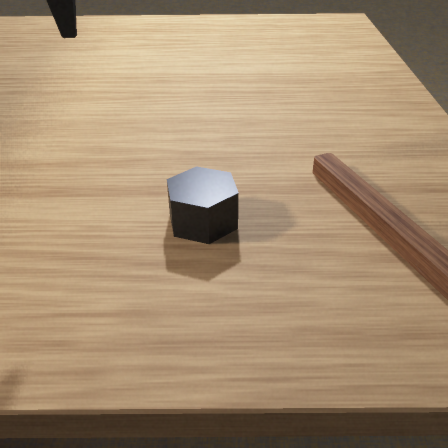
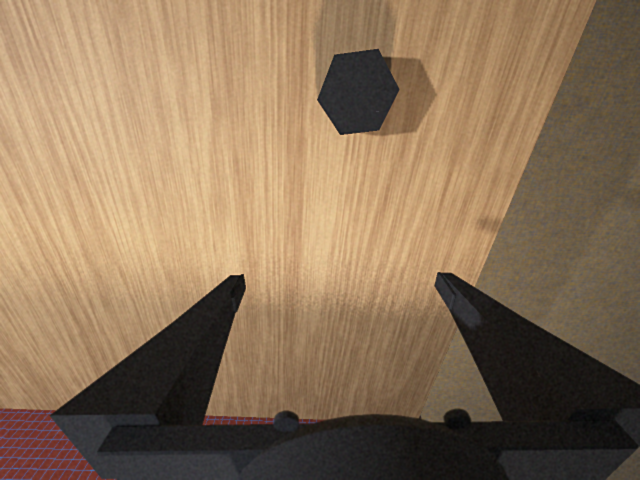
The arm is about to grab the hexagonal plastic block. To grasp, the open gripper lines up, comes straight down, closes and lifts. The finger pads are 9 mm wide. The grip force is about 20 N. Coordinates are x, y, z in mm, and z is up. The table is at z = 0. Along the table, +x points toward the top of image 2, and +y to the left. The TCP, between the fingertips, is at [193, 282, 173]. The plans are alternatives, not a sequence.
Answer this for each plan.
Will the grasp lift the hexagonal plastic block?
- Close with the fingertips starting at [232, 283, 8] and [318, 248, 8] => Yes
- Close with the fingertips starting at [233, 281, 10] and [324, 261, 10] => Yes
